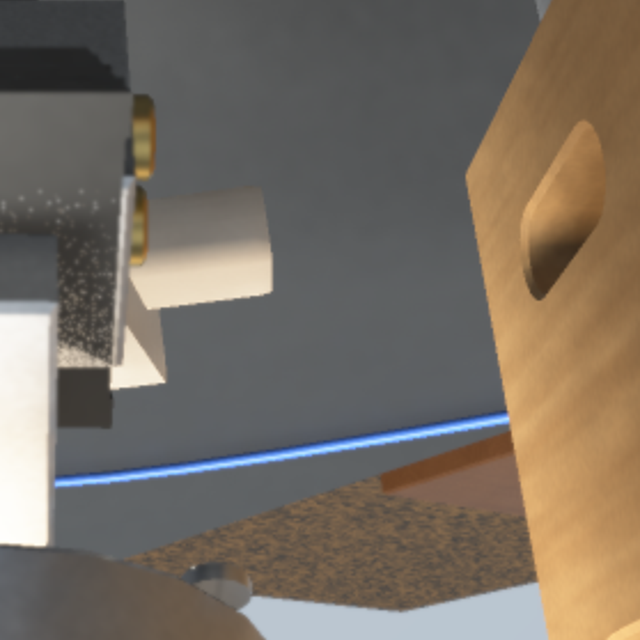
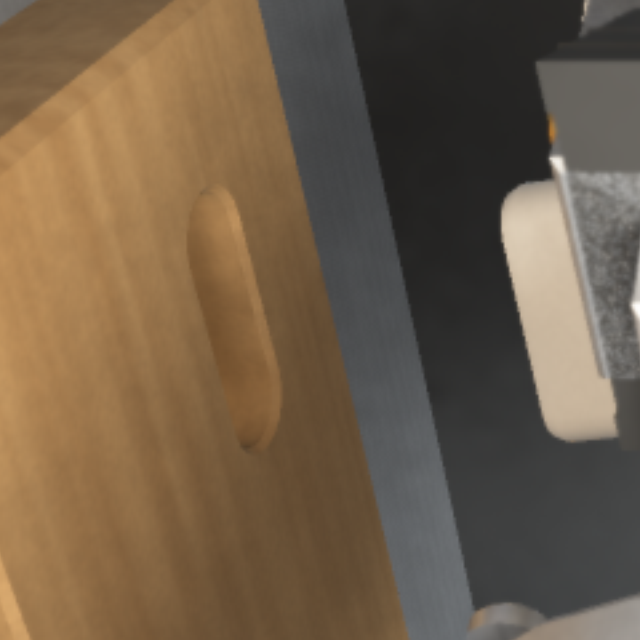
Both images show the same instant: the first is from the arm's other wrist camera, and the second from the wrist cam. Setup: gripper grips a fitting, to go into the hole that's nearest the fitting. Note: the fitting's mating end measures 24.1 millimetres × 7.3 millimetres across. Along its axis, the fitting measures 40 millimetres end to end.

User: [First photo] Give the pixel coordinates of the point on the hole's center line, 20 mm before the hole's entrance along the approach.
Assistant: [350, 222]

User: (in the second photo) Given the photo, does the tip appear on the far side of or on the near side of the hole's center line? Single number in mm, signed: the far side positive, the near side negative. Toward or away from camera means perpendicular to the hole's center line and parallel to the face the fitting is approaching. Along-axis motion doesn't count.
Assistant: -2

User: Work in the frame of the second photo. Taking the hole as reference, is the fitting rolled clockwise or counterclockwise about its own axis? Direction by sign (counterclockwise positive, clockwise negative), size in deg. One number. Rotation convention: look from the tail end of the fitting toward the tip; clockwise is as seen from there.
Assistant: -12

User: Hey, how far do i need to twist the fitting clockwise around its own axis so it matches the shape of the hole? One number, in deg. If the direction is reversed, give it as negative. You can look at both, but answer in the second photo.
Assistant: -12

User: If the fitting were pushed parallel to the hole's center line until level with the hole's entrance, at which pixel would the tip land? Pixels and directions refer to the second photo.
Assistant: [228, 323]

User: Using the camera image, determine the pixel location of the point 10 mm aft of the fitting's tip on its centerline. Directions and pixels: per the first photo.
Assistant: [165, 255]

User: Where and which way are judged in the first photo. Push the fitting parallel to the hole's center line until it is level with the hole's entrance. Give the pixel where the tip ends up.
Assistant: [559, 232]

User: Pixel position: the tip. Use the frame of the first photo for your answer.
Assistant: [266, 242]

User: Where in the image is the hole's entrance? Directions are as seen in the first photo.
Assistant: [558, 215]

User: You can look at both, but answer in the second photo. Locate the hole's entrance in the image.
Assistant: [236, 322]

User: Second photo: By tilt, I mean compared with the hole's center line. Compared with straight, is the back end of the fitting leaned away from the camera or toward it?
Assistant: Toward the camera

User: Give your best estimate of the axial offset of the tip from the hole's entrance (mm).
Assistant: 28

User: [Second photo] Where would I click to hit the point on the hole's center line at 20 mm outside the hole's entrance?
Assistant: [452, 316]

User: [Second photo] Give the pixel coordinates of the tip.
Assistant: [536, 315]

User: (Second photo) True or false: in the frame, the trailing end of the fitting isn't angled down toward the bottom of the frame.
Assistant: True
